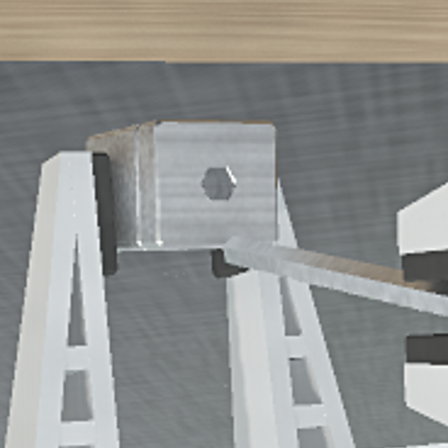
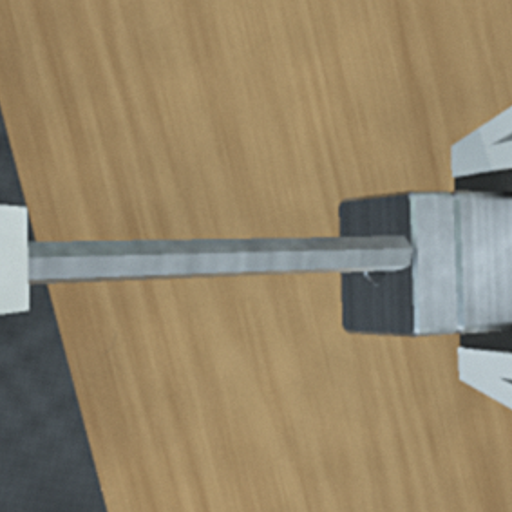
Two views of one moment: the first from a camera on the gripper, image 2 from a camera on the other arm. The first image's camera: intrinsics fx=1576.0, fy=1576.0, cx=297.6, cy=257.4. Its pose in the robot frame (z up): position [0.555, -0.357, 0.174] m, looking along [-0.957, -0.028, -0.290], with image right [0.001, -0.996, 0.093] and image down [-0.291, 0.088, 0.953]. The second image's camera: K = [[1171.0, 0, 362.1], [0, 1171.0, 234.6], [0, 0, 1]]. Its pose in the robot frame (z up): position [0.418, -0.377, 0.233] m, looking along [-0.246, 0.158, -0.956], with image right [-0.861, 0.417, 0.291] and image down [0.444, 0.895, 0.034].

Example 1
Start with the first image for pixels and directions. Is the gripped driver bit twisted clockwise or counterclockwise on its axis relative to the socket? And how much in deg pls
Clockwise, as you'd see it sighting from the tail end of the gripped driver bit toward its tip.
17° clockwise

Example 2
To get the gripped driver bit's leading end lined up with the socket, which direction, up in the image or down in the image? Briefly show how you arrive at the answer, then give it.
Tip at (235, 250), socket at (218, 183)
Gap along the axis ≈ 1.7 mm
Pushed straight in, it lands at (229, 251)
Its miss has a component of 68.0 px down in the image
Scale that way ≈ 8.89 px/mm
Offset = 68.0 / 8.89 = 7.6 mm
Answer: Up

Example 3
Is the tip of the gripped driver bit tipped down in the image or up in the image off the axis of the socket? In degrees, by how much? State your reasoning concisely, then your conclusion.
Tip at (235, 250)
30 mm back along its center line: (366, 280)
If it were straight, that would be at (366, 246)
The difference has a component of 33.7 px down in the image
At about 10.55 px/mm, that's 33.7 / 10.55 = 3.2 mm
Its tail end leans asin(3.2 / 30) = 6° that way, so its tip points up in the image
Answer: 6° up

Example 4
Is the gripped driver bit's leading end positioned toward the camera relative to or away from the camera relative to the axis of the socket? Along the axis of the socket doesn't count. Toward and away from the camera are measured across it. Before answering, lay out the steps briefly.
The first image: tip at (235, 250), socket at (218, 183)
The second image: tip at (402, 252), socket at (374, 265)
Let g be the gap along the axis, d the offset away from the first image's camera, and s the offset downward in the first image
s ≈ 7.7 mm
In the first image it looks 0.9 mm out along the axis: 0.41 g + 0.91 d - 0.05 s = 0.9
In the second image it looks -2.9 mm out along the axis: 0.83 g + 0.04 d - 0.56 s = -2.9
Solving: g = 1.7 mm, d = 0.7 mm
Answer: Away

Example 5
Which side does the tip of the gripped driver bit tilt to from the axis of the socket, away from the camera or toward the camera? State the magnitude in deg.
1° away

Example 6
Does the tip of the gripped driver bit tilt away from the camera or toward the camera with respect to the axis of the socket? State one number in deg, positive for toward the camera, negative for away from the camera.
-1
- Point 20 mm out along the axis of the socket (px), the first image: (298, 173)
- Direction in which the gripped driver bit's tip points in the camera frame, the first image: [-0.45, -0.10, 0.89]
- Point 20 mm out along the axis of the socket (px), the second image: (204, 270)
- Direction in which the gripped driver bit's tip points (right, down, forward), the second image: [0.77, -0.01, 0.64]
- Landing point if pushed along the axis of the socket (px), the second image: (416, 252)
